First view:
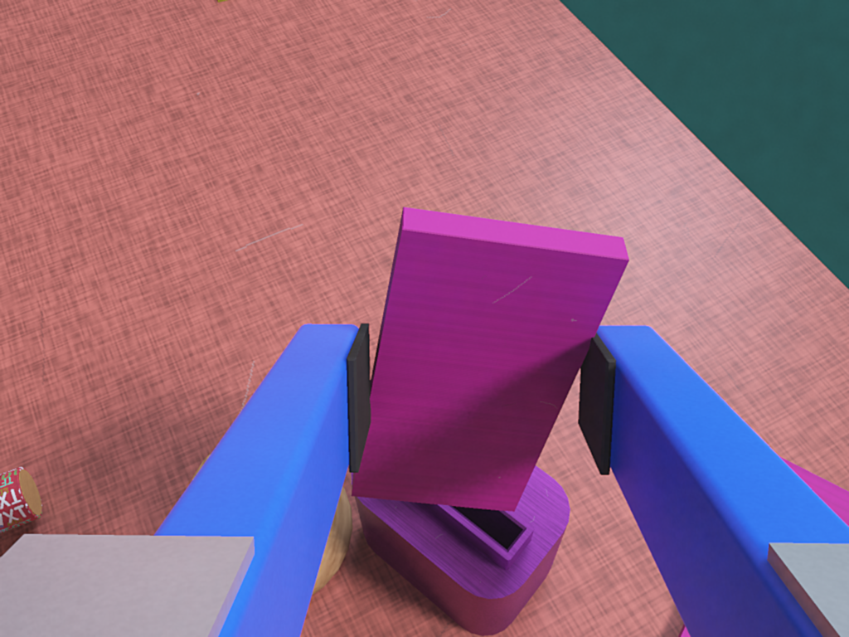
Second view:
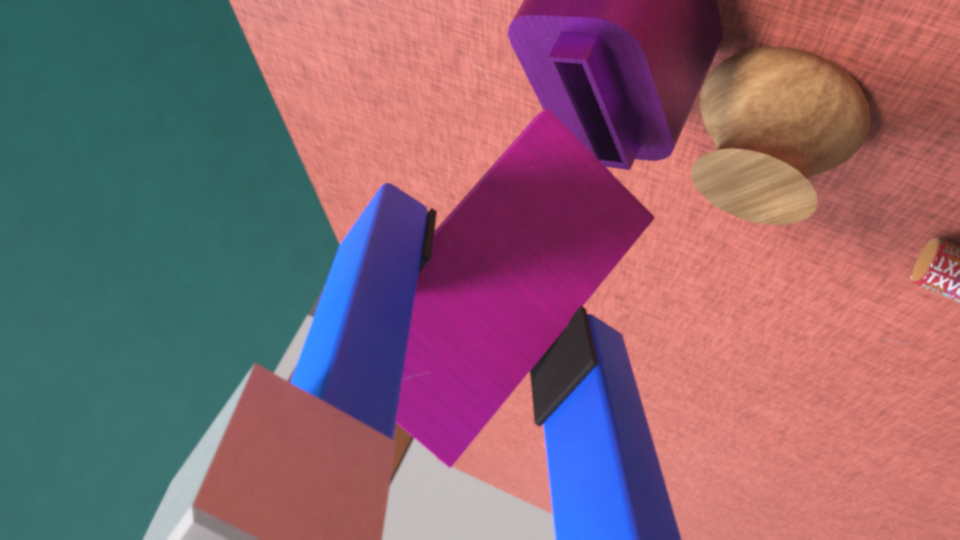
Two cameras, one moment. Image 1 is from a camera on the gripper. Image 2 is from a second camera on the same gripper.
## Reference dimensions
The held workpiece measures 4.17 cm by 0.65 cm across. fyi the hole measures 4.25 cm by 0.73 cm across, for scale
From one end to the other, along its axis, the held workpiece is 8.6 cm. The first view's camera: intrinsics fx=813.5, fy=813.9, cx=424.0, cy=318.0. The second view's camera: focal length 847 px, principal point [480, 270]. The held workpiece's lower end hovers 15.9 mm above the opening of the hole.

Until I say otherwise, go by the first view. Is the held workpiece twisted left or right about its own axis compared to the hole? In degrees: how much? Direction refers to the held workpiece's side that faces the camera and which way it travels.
Right, 39 degrees
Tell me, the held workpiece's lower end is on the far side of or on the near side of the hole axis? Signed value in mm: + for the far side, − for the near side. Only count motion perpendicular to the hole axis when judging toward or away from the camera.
-7
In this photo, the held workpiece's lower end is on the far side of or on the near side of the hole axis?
Near side
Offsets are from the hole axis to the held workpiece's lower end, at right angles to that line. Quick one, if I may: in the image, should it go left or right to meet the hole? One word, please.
right
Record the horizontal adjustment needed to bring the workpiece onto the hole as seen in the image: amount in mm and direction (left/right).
5 mm right
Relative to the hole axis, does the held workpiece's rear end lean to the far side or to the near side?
Far side
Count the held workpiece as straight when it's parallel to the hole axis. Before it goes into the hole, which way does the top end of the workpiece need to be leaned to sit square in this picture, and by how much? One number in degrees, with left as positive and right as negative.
11°
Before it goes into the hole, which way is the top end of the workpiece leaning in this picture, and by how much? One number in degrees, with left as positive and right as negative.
-11°
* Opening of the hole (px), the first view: [453, 490]
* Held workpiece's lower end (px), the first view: [433, 493]
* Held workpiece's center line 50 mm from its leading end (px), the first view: [474, 363]
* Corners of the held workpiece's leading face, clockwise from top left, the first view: [352, 474], [512, 490], [514, 512], [351, 496]
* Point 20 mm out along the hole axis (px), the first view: [454, 460]
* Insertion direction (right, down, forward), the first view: [0.02, 0.55, 0.84]
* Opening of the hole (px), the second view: [591, 117]
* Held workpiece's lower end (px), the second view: [597, 165]
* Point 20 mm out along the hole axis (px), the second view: [563, 173]
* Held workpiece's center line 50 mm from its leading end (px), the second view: [478, 305]
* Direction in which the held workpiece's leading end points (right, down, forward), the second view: [0.64, -0.74, 0.19]
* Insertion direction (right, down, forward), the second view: [0.43, -0.84, 0.35]
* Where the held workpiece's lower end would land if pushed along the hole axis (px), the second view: [619, 119]
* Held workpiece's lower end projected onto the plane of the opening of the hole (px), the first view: [434, 515]
